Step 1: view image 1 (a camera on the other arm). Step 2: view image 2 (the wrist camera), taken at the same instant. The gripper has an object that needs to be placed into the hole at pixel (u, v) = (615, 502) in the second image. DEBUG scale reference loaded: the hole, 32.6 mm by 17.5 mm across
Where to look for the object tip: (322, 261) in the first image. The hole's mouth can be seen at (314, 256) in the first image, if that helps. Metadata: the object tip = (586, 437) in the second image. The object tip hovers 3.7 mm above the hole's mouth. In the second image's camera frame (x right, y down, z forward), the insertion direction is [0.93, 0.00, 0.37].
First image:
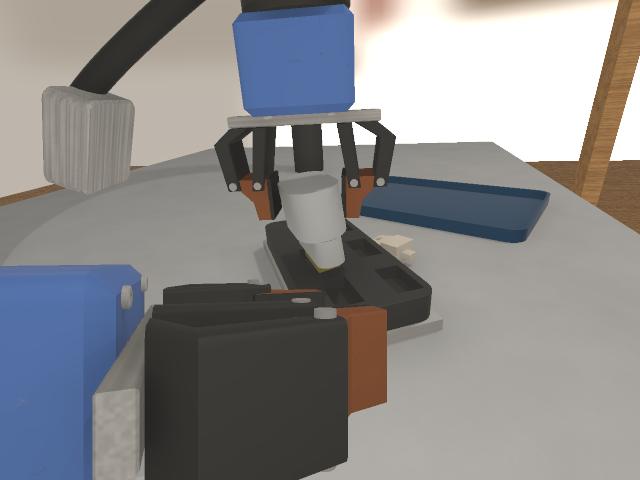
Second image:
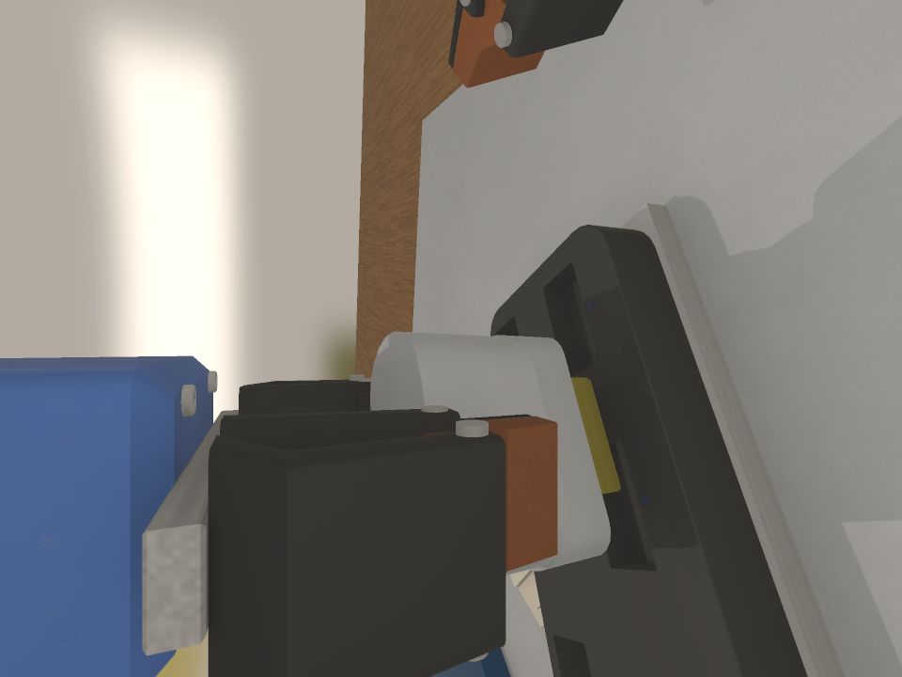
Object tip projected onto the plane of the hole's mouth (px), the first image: (322, 265)
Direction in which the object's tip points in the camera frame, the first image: [0.19, 0.88, 0.43]

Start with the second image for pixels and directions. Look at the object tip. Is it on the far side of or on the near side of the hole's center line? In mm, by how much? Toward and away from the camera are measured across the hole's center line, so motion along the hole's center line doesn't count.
1.5 mm to the far side

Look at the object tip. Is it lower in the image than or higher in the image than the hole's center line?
Higher

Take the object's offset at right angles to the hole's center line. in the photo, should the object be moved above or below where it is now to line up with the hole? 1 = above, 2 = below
2
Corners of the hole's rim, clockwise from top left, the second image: (581, 447), (619, 435), (657, 571), (610, 568)
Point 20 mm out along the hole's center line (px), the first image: (313, 230)

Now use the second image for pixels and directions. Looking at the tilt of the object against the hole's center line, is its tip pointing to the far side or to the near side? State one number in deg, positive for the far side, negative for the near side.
+8

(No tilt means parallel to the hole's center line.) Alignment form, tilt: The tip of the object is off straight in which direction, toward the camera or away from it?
The tip is off straight by 8° away from the camera.
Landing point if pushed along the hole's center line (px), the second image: (597, 436)
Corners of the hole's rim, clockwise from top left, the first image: (297, 249), (319, 246), (333, 262), (309, 267)

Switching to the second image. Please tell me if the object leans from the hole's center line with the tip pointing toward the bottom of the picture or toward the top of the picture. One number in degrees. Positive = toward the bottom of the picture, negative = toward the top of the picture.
0
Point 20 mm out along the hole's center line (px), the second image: (552, 513)

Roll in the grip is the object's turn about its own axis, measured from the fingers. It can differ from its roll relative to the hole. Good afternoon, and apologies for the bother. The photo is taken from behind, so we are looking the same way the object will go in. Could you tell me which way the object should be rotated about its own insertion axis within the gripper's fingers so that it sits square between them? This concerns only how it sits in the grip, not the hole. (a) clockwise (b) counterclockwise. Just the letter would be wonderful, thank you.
a

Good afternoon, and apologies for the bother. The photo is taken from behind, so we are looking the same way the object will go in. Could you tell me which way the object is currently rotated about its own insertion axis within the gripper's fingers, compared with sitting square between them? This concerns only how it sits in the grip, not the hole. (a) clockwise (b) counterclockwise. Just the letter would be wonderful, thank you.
b

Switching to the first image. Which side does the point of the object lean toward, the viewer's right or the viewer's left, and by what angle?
The viewer's right, 8°

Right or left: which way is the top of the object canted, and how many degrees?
Left, 8 degrees
